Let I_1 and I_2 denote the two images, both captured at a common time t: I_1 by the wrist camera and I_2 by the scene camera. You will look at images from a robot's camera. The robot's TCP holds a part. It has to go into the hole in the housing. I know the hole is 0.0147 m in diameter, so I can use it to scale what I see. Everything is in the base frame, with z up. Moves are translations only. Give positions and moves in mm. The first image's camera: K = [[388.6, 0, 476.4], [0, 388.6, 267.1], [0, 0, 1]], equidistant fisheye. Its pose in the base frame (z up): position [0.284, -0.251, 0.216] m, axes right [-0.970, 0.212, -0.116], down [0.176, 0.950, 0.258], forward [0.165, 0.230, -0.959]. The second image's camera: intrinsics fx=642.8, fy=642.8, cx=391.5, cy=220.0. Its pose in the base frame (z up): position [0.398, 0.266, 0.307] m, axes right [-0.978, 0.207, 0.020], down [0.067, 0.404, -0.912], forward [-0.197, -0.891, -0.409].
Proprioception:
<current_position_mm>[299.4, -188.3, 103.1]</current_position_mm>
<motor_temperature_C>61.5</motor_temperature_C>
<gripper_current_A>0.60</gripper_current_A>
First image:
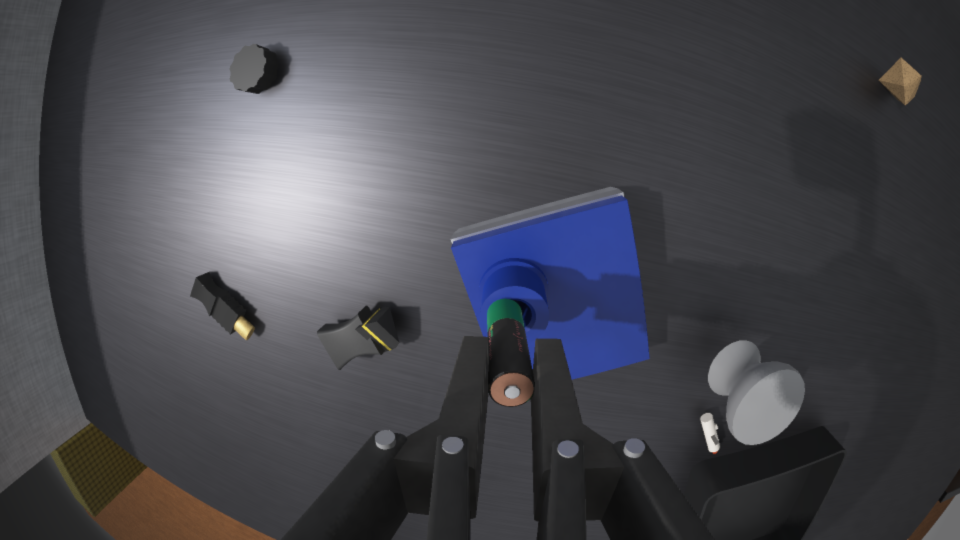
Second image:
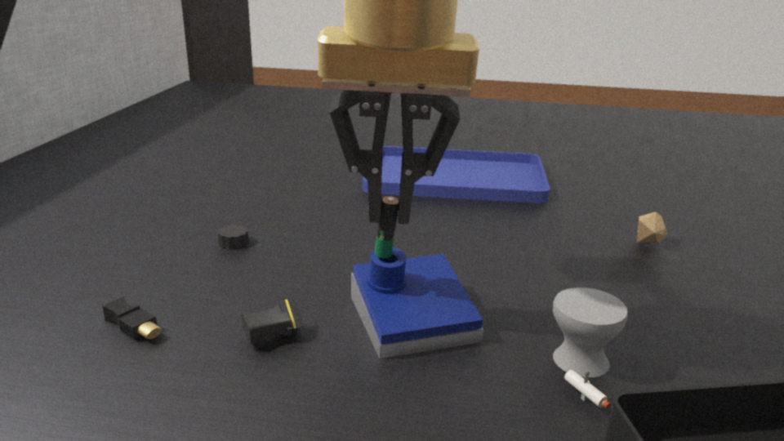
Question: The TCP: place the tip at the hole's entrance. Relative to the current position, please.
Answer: [-3.7, 3.0, -1.6]

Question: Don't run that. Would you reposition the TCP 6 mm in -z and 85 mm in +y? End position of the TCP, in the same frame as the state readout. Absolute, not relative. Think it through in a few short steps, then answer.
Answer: Now at [299.4, -188.3, 103.1]
Move by [0.0, 85.0, -6.0]
x: 299.4 + 0.0 = 299.4
y: -188.3 + 85.0 = -103.3
z: 103.1 - 6.0 = 97.1
Answer: [299.4, -103.3, 97.1]

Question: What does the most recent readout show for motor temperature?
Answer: 61.5 C
